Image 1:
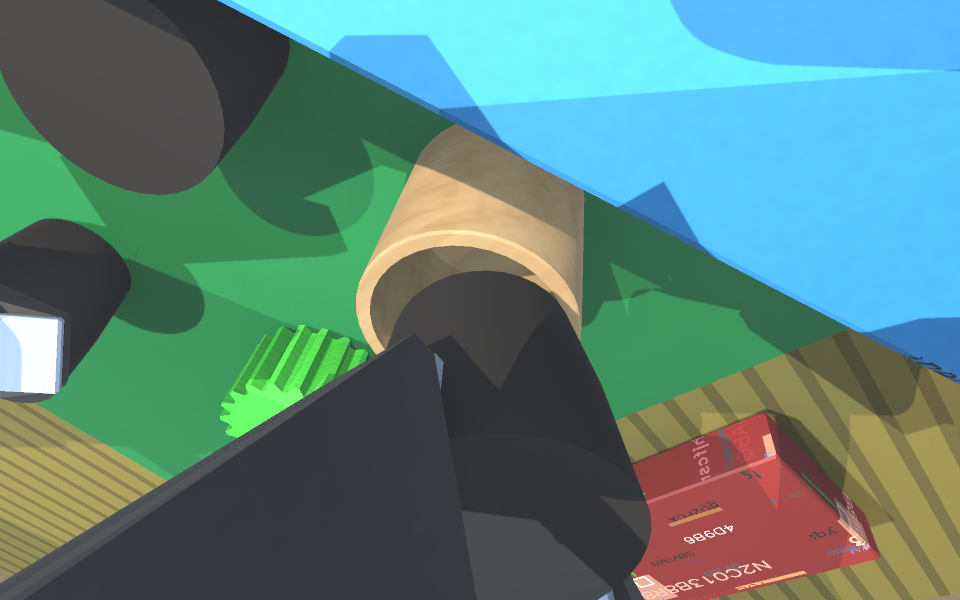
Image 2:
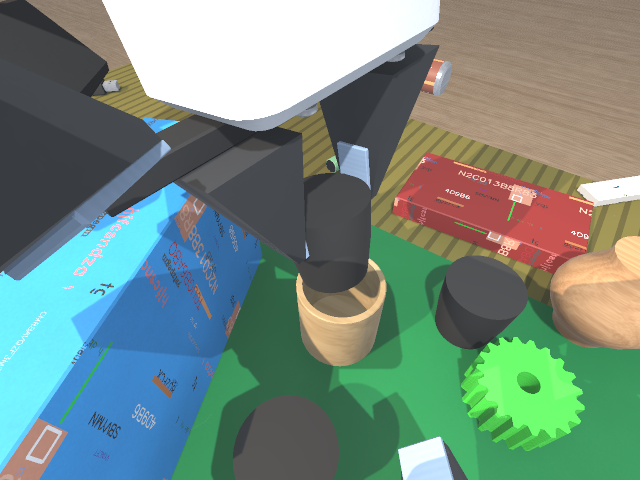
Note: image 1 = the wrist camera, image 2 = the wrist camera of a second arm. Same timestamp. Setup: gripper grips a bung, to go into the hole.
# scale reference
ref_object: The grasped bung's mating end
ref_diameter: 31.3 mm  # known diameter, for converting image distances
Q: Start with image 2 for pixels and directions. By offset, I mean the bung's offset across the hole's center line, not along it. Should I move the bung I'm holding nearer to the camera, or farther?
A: I should move it nearer.

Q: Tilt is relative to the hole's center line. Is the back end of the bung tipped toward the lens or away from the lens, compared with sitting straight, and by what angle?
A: Away from the lens, 8°

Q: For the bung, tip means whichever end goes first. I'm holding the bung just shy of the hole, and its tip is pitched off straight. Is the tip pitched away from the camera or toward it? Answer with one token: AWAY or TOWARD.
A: TOWARD

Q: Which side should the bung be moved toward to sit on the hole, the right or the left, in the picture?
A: right

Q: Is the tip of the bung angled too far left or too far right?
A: Too far right
